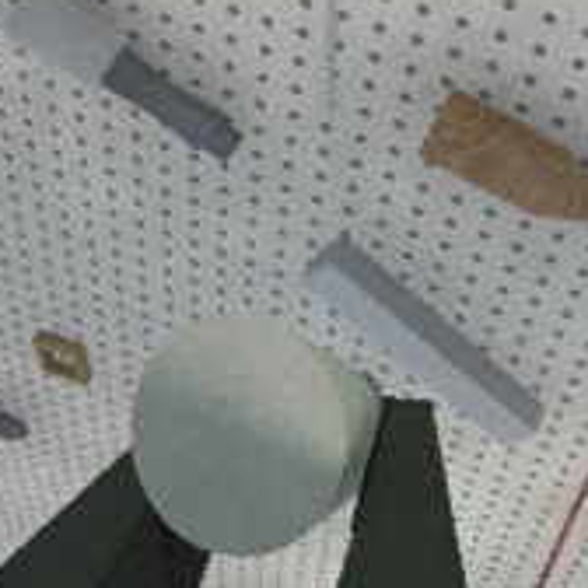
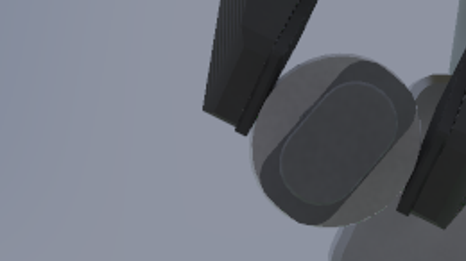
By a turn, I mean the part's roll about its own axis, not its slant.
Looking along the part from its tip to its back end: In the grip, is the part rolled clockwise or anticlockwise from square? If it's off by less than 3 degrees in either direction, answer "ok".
clockwise

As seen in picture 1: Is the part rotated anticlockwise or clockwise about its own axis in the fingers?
anticlockwise

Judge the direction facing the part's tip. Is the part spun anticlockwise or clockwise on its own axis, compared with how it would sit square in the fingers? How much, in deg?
clockwise, 15 degrees

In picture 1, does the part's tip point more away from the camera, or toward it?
away
